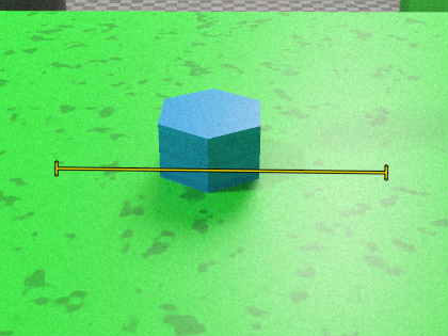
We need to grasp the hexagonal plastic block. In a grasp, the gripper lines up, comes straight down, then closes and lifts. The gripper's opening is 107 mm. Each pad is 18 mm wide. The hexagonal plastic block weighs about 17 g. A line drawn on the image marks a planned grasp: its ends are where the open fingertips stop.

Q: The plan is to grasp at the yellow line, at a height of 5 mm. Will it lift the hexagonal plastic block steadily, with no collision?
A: Yes
